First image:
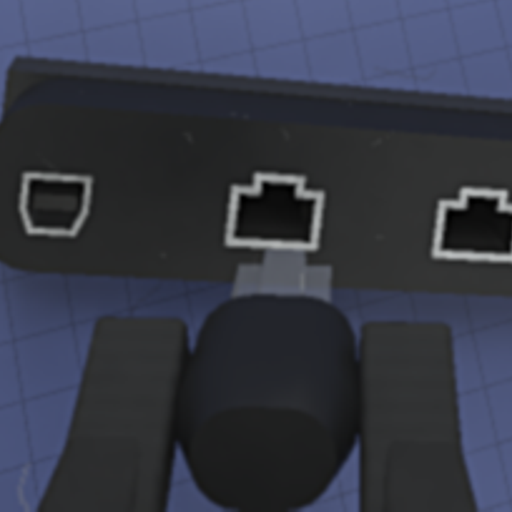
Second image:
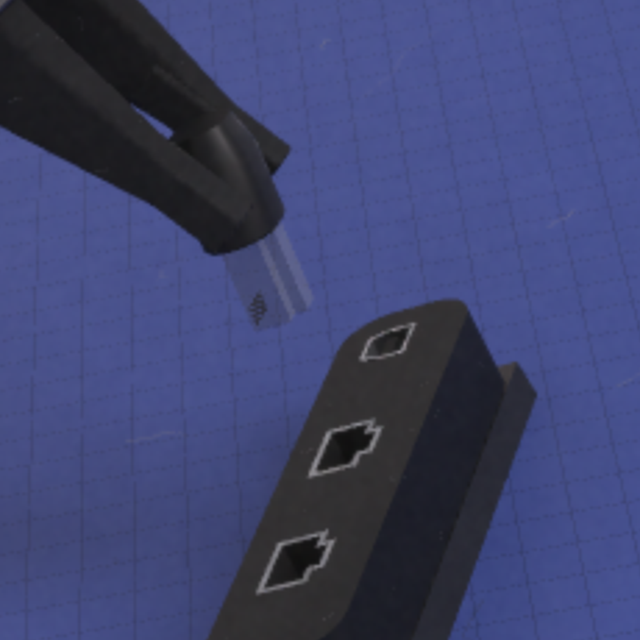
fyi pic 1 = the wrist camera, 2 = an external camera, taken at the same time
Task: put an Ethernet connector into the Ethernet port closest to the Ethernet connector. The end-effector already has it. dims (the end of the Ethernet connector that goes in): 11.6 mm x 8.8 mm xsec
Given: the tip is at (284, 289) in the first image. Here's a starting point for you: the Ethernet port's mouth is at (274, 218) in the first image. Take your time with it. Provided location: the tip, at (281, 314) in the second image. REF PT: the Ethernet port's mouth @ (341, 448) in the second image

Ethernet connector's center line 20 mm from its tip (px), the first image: (273, 373)
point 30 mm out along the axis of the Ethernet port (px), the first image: (294, 311)
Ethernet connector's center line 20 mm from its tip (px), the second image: (234, 205)
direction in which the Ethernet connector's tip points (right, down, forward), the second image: [0.36, 0.88, 0.30]
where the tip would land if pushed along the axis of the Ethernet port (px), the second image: (348, 443)
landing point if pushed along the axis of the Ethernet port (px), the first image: (269, 211)
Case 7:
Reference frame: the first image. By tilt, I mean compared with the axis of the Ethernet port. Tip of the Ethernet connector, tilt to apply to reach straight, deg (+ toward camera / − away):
2.7°
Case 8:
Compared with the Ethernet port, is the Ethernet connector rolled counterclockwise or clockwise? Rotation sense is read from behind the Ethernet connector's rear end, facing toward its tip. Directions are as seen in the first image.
counterclockwise
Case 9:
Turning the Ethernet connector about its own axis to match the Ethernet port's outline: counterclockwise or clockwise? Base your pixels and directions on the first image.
clockwise
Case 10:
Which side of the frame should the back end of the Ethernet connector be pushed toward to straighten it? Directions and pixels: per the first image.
Right
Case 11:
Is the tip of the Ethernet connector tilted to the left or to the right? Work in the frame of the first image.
The tip is tilted to the right.
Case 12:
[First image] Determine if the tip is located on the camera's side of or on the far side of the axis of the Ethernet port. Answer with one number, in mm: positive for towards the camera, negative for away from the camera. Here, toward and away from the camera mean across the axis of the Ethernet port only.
1.3
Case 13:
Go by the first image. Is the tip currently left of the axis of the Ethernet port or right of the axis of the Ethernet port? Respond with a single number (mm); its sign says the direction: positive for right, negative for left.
-0.6
